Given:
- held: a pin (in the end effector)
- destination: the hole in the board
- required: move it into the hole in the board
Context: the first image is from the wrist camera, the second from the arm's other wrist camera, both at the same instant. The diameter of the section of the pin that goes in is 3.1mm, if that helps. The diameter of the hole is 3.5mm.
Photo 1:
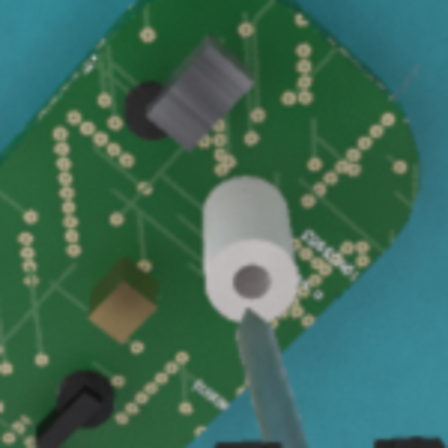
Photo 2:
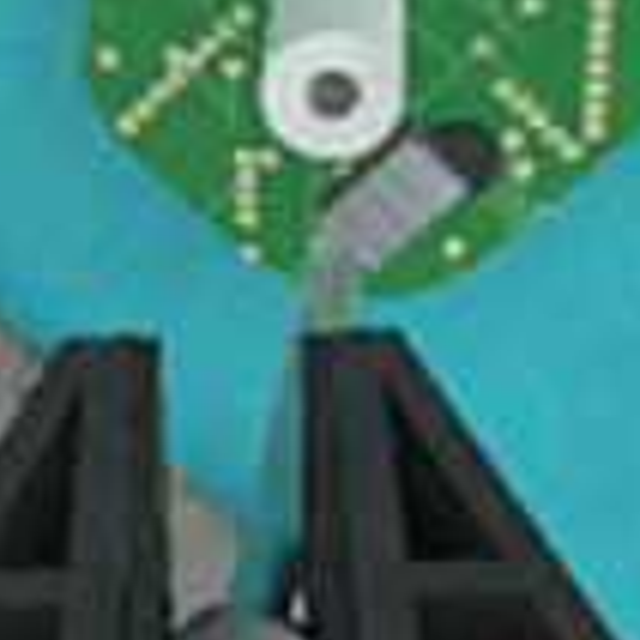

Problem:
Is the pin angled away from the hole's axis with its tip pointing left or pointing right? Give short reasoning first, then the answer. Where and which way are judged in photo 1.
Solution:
Tip at (247, 309)
20 mm back along its center line: (282, 431)
If it were straight, that would be at (259, 432)
The difference has a component of 22.9 px right
At about 13.61 px/mm, that's 22.9 / 13.61 = 1.7 mm
Its back end leans asin(1.7 / 20) = 5° that way, so its tip points left
So: Left

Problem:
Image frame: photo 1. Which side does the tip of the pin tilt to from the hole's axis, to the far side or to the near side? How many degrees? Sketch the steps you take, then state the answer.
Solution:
If it were straight, the pin would be seen about 27° from end-on
It's seen about 28° from end-on
Its back end leans 28 - 27 = 1° to the far side, so its tip points to the near side
So: Near side, 1 degree

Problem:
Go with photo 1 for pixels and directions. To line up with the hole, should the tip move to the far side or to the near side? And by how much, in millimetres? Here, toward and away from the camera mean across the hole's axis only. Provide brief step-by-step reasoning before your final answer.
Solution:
Photo 1: tip at (247, 309), hole at (252, 282)
Photo 2: tip at (340, 231), hole at (332, 95)
Let g be the gap along the axis, d the offset away from photo 1's camera, and s the offset to the right in photo 1
s ≈ -0.6 mm
In photo 1 it looks 2.2 mm out along the axis: 0.44 g + 0.9 d = 2.2
In photo 2 it looks 7.7 mm out along the axis: 0.43 g - 0.9 d + 0.07 s = 7.7
Solving: g = 11.4 mm, d = -3.1 mm
So: Far side, 3.1 mm
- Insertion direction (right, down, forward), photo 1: [-0.07, -0.52, 0.85]
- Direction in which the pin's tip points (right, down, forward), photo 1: [-0.15, -0.52, 0.84]
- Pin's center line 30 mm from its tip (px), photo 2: (275, 537)
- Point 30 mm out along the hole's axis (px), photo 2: (319, 356)
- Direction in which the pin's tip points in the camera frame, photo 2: [0.16, -0.51, 0.84]
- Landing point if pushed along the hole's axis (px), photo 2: (344, 140)
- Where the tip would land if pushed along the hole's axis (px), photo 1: (242, 251)

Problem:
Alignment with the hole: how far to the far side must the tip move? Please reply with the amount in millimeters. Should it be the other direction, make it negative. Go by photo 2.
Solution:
-3.0
